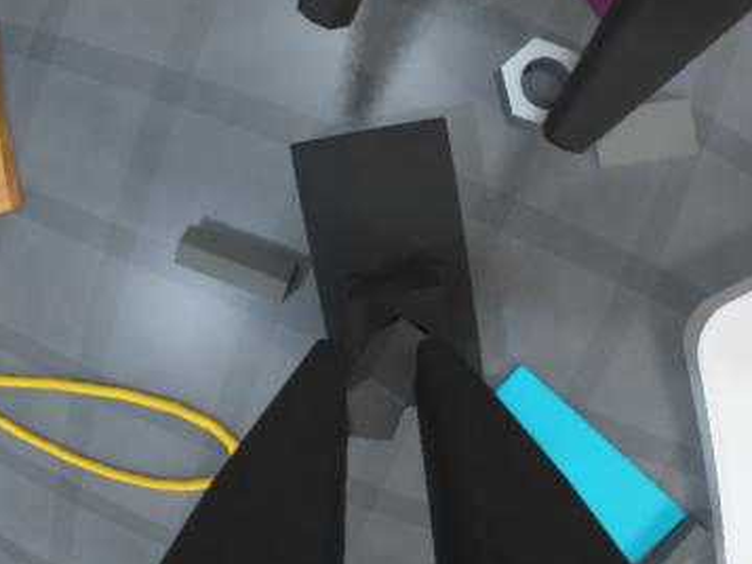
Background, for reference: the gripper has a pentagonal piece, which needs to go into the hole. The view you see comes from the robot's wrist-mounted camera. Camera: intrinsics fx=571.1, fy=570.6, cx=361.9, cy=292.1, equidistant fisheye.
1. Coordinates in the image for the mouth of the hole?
[401, 342]

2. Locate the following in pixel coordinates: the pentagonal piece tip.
[401, 343]

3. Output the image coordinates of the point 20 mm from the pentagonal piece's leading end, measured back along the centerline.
[387, 375]

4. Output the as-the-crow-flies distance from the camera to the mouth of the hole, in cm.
14.6 cm

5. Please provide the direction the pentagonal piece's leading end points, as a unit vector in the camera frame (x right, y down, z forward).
[0.22, -0.27, 0.94]

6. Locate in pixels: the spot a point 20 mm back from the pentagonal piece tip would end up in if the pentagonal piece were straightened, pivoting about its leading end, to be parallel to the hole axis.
[403, 371]

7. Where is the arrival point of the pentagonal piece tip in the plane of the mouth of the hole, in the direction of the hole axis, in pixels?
[401, 342]

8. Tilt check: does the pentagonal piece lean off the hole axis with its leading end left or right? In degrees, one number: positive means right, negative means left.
10.3

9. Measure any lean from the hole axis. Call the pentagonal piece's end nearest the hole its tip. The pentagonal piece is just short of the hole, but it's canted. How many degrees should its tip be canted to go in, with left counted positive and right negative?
+10.3°

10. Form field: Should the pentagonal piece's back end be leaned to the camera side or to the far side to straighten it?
The back end should be leaned 2.2° to the camera side.

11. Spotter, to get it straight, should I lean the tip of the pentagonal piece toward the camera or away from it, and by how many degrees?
Away from the camera, 2.2°

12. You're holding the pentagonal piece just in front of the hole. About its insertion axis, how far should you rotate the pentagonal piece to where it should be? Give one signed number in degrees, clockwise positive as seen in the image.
-10.2°

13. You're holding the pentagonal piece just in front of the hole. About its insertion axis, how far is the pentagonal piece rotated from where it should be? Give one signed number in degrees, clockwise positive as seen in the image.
+10.2°
